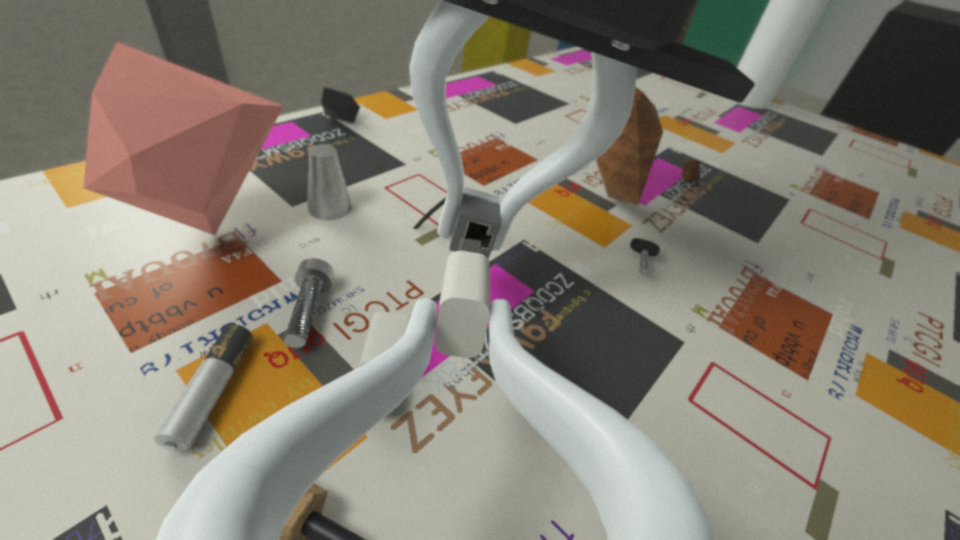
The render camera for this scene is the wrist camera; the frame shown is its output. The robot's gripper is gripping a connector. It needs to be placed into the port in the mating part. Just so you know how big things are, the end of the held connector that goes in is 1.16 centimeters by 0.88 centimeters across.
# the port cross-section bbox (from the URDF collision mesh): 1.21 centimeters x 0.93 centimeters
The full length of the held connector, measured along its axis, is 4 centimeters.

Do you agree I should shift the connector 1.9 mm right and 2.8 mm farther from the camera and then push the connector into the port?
Not yet. Swing the connector's rear end 7° farther from the camera, pivoting on its tip. Turn it 8° clockwise, as seen from its rear end. Then make that move, and guide it straight in.
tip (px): (468, 255)
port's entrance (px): (474, 238)
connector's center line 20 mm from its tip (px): (465, 287)
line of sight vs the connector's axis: 27°
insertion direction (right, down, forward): [0.01, -0.58, 0.82]
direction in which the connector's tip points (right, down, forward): [0.02, -0.48, 0.88]
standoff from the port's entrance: 15.6 mm
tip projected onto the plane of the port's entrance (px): (469, 230)
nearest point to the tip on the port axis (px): (473, 262)
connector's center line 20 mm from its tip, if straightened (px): (465, 294)
